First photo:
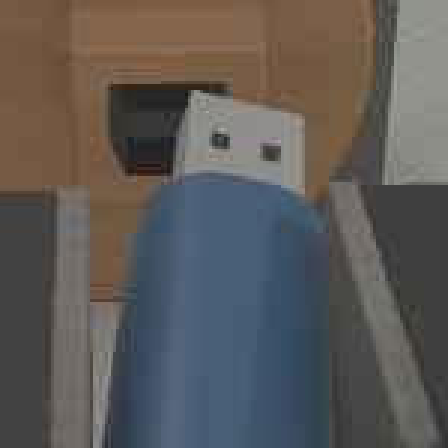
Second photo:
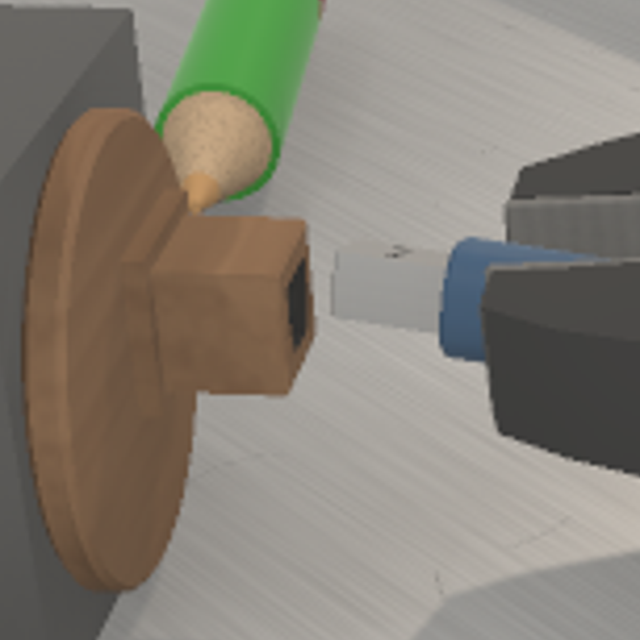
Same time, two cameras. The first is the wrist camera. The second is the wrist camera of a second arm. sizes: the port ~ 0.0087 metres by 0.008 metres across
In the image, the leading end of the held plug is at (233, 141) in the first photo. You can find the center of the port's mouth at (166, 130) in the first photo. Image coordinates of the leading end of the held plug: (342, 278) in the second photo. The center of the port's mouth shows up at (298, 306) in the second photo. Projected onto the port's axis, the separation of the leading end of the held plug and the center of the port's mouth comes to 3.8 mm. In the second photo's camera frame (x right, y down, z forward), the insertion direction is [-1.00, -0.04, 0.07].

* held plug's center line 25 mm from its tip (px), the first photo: (218, 384)
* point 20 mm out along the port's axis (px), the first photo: (172, 285)
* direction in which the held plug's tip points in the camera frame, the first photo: [0.11, -0.59, 0.80]
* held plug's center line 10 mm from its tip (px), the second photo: (434, 293)
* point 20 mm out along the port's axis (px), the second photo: (489, 313)
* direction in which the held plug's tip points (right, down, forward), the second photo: [-0.98, -0.17, 0.09]
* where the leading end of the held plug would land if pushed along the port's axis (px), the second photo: (306, 277)
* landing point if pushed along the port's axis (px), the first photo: (231, 116)
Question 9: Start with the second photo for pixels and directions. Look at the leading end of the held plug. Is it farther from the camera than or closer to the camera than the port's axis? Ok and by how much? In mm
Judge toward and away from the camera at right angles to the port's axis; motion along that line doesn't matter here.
farther, 3.8 mm
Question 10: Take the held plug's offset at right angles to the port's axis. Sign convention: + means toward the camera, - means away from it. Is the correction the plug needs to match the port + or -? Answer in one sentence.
The correction is +.
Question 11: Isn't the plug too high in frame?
Yes
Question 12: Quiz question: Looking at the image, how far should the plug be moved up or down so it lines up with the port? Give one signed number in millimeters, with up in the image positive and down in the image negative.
-3.1 mm
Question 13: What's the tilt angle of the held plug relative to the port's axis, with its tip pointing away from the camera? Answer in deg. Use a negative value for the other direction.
2
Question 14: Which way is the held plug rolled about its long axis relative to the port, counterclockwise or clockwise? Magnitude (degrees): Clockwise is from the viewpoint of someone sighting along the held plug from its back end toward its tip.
clockwise, 14°
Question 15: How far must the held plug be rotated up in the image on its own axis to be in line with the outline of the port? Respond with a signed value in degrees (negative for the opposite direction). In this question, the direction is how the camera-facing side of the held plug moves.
-14
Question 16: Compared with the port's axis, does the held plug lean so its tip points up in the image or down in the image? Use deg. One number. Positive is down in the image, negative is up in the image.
-7
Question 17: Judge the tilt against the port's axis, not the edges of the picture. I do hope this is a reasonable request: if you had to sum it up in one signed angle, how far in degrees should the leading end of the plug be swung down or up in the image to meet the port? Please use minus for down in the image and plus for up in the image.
-7°
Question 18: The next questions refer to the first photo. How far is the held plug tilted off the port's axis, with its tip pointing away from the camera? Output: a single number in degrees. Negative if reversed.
-5
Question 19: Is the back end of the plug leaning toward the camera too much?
No
